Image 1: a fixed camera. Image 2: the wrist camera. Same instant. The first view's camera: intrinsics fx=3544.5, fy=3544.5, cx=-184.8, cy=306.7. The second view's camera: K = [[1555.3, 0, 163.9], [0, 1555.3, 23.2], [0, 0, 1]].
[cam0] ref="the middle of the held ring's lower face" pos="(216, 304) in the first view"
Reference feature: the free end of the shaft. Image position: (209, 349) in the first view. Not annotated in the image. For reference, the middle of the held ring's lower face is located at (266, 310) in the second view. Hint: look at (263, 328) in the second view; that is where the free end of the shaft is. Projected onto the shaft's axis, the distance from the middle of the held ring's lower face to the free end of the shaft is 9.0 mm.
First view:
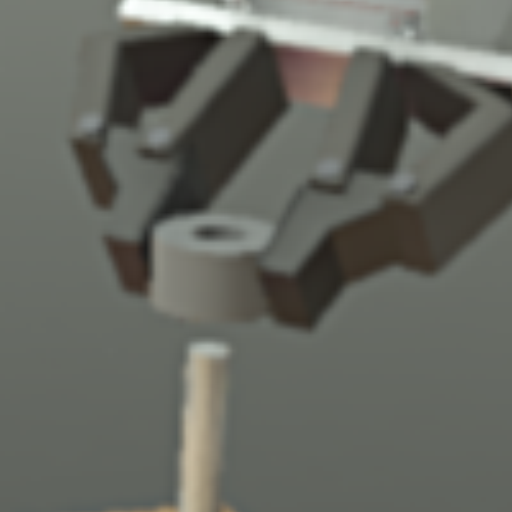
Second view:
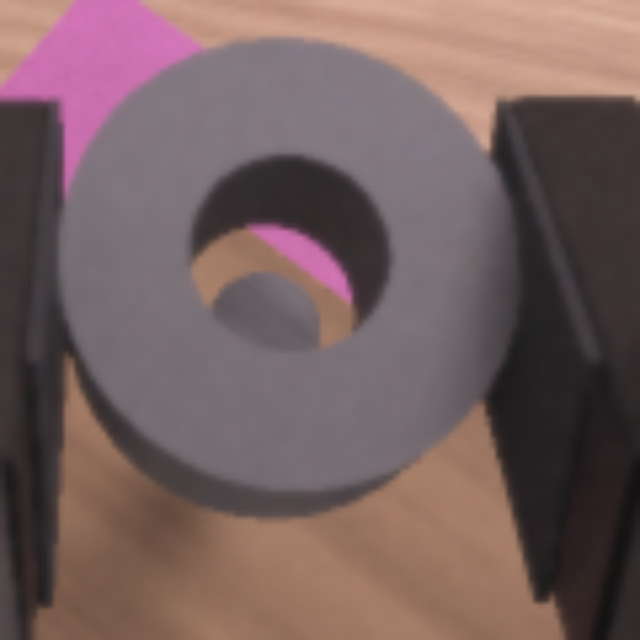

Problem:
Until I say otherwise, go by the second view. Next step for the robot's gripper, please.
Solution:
It's lined up and straight, so slide it straight on.
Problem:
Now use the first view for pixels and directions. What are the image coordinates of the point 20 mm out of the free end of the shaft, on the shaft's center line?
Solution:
(215, 248)
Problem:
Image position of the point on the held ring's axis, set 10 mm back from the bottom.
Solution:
(218, 253)
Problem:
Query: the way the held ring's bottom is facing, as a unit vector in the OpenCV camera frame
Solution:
[0.00, 0.95, 0.31]
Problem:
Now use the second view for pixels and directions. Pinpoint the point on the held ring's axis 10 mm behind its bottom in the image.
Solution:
(282, 269)
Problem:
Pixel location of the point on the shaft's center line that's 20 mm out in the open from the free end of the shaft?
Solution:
(290, 254)
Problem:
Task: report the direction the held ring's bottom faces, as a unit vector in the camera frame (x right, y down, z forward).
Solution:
[-0.03, 0.40, 0.92]
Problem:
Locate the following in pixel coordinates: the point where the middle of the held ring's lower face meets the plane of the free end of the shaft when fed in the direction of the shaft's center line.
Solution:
(256, 339)
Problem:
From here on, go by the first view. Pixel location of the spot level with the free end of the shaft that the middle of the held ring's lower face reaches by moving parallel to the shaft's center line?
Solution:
(213, 349)
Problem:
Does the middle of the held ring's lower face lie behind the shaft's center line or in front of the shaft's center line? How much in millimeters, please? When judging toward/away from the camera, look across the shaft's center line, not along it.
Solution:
0 mm
